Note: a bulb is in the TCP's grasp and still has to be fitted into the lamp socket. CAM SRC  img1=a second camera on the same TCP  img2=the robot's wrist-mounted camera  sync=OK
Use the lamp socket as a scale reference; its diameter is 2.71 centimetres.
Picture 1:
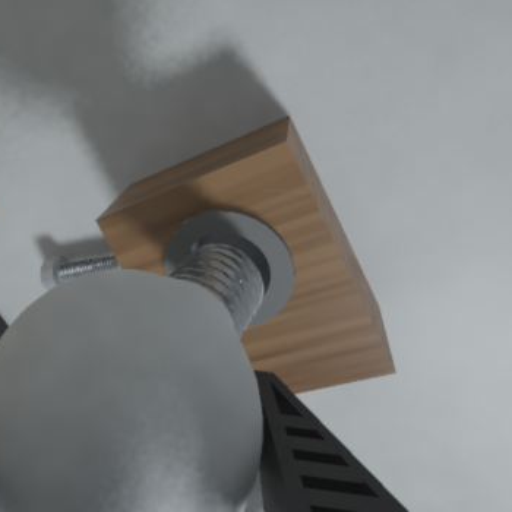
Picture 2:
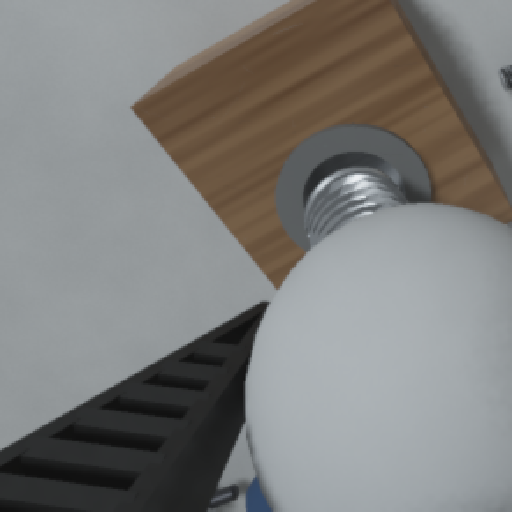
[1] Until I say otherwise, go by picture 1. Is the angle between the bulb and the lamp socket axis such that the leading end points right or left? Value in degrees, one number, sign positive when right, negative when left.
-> 13
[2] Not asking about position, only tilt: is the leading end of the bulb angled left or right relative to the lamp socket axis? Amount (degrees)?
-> 13° right
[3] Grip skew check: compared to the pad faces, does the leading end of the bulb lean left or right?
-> Right
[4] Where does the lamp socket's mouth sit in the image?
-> [226, 271]
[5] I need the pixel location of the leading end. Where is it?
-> [224, 280]
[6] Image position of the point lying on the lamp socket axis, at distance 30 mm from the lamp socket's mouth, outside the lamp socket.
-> [210, 328]
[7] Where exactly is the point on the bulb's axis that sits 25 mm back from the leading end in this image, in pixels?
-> [189, 323]
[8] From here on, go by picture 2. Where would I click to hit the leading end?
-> [354, 210]
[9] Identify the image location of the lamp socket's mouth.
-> [354, 198]
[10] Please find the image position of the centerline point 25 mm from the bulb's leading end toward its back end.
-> [376, 263]
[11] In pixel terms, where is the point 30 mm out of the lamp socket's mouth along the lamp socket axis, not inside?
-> [351, 263]
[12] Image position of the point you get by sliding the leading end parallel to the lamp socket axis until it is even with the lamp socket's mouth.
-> [354, 199]
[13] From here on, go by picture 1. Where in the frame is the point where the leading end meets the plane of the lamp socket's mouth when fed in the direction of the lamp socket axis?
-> [226, 271]
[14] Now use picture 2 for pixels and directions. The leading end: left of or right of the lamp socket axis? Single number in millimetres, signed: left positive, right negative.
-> 0
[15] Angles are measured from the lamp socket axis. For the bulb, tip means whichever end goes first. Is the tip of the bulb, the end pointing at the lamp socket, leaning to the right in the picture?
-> No
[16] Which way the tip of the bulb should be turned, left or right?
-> It should be turned to the right.
